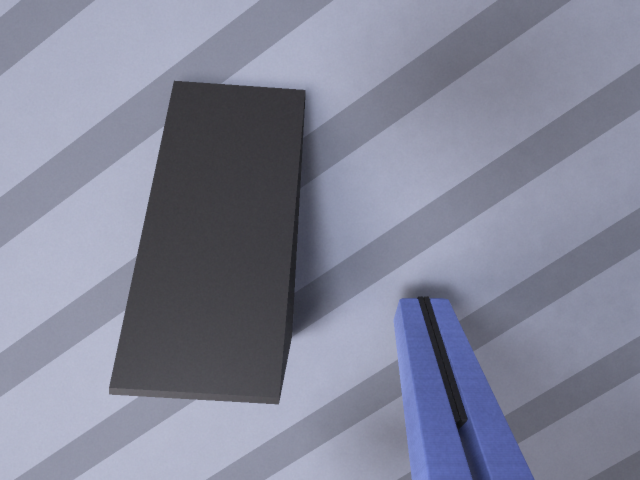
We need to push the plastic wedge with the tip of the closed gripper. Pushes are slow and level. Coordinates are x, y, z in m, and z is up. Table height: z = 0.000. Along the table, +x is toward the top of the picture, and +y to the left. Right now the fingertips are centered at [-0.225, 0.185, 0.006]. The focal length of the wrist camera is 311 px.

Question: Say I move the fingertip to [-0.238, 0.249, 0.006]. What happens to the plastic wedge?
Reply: It slides, and turns clockwise by about 25° (seen from above).
